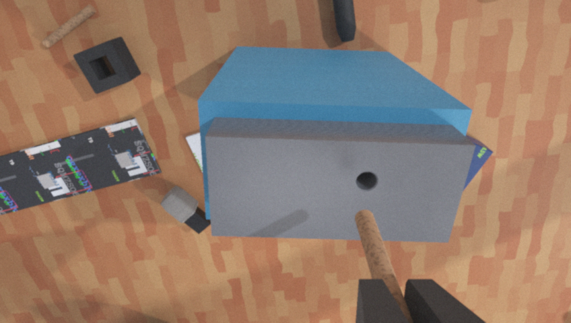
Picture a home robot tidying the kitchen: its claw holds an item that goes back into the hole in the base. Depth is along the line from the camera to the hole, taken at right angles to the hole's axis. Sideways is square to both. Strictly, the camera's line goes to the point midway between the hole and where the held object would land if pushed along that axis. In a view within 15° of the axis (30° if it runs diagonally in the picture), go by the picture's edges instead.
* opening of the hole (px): [366, 181]
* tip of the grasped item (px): [364, 217]
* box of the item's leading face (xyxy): [354, 209, 373, 225]
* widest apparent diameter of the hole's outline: 21 px
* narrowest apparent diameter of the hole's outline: 18 px
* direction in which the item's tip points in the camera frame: [0.00, -0.44, 0.90]
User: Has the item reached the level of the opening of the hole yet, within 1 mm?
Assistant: no
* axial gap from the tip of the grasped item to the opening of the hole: 17.2 mm
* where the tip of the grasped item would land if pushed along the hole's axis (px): [354, 187]
